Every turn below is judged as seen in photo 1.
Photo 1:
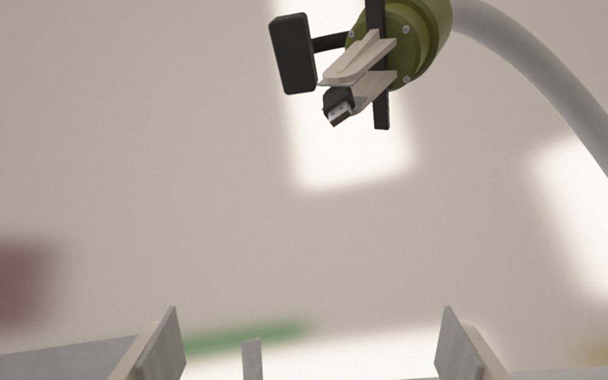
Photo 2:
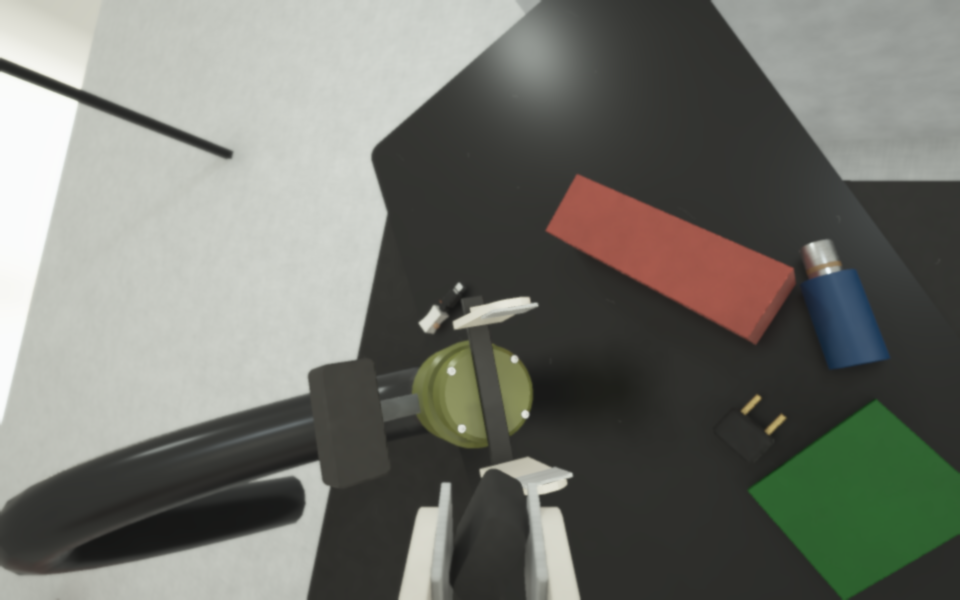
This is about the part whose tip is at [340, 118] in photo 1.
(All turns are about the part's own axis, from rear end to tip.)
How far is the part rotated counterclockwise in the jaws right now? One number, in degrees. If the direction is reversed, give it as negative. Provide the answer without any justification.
+27.2
